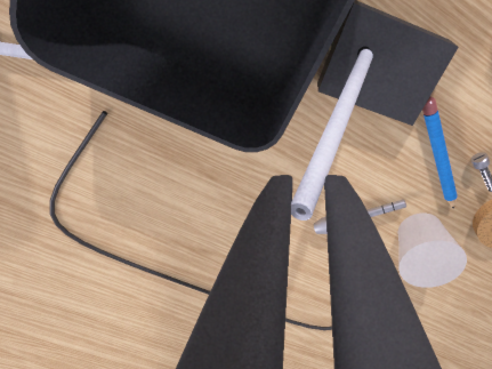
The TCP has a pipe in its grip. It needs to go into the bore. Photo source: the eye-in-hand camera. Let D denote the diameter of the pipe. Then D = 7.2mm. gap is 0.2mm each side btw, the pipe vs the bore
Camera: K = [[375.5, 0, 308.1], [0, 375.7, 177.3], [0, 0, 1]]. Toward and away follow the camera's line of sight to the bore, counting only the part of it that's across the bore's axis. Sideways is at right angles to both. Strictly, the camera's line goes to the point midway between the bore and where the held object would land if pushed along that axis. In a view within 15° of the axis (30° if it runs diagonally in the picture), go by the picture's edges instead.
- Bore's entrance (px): (364, 53)
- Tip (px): (366, 55)
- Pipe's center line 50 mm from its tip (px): (347, 99)
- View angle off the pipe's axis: 23 deg
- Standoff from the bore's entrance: 7.3 mm
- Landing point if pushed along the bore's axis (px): (364, 52)

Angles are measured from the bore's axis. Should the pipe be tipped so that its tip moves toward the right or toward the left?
Its tip should move toward the left.

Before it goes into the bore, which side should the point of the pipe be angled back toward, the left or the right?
It should be angled back toward the left.

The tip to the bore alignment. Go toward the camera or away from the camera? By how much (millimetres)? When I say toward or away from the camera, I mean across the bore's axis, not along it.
Away, 0.6 mm

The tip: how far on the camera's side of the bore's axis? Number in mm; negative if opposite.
0.6
